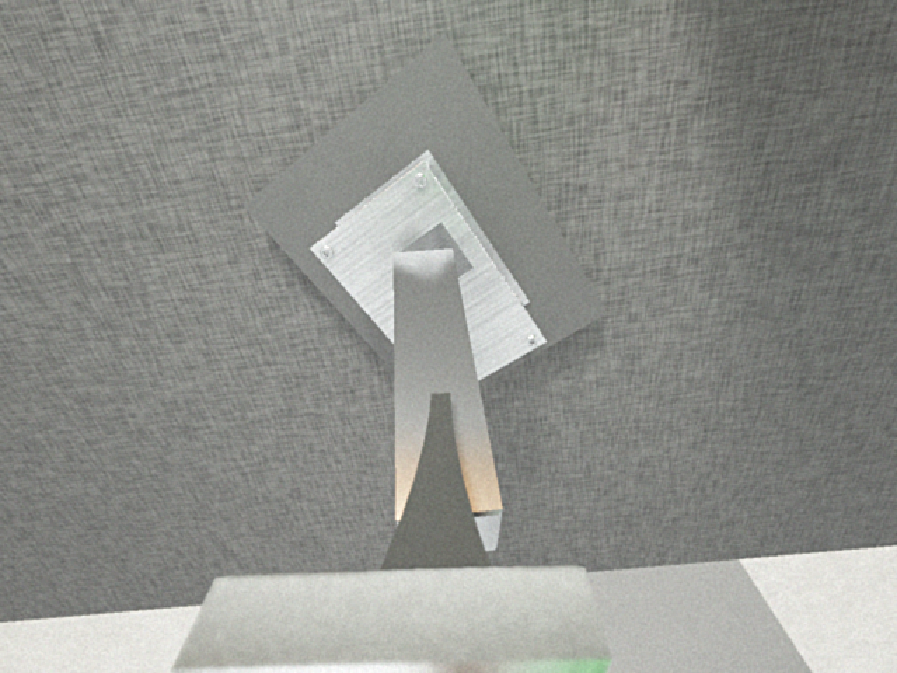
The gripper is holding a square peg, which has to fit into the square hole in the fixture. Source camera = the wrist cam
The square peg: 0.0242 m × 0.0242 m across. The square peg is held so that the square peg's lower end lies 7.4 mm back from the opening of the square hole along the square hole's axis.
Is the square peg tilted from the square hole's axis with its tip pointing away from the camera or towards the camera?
Towards
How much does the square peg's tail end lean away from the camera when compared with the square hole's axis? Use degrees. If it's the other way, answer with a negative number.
+15.7
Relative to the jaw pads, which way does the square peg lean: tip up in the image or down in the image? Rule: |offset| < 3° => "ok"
Up
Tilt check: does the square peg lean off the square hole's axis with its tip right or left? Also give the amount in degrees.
Left, 7.2°
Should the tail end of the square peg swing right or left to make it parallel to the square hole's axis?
Left
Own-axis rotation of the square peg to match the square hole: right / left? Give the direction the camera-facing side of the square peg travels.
Left
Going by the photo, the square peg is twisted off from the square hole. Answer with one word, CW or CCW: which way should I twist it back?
CCW
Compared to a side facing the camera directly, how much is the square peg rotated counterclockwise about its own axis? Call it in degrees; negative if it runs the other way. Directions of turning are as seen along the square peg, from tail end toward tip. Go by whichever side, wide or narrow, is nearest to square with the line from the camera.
-1.2
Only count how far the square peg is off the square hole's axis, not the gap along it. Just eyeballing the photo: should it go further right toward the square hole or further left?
It should go further right.
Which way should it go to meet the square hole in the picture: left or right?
Right
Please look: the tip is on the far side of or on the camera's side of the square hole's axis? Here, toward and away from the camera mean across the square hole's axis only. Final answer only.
Far side
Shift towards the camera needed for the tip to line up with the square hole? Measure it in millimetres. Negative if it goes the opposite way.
+3.2
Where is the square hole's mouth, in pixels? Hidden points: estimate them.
(434, 262)
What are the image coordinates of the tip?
(424, 273)
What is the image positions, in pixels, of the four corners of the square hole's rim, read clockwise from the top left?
(394, 255), (441, 221), (474, 268), (428, 299)
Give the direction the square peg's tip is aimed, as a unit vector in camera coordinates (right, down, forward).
[-0.10, -0.70, 0.71]
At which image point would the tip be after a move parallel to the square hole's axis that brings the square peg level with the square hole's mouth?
(425, 268)
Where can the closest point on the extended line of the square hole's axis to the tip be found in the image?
(434, 267)
